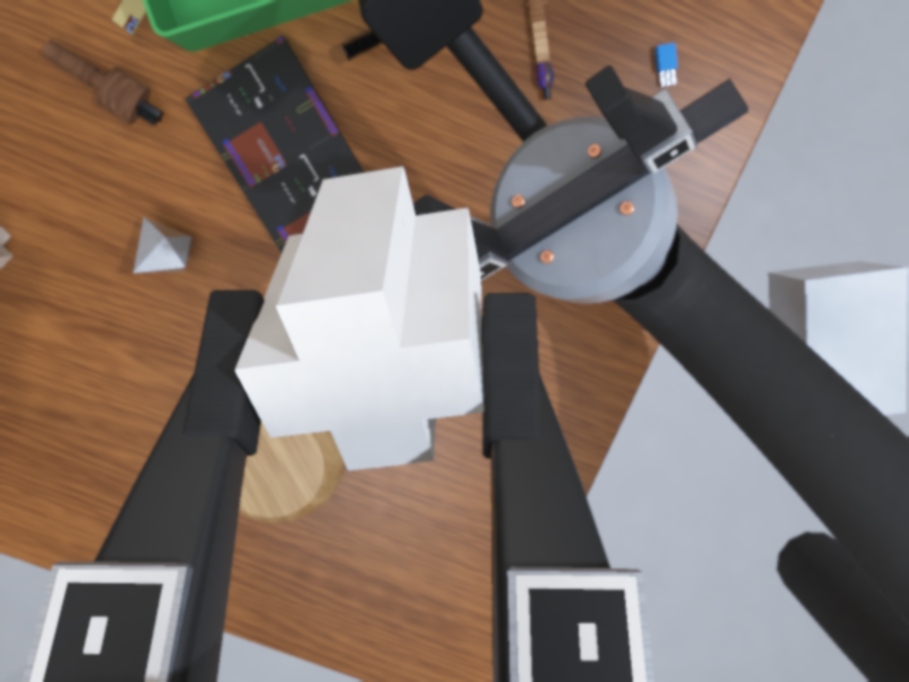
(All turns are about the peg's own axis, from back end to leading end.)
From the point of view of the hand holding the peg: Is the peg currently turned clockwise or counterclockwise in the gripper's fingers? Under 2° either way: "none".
counterclockwise
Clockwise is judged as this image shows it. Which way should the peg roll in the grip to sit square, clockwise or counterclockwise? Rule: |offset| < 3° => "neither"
clockwise
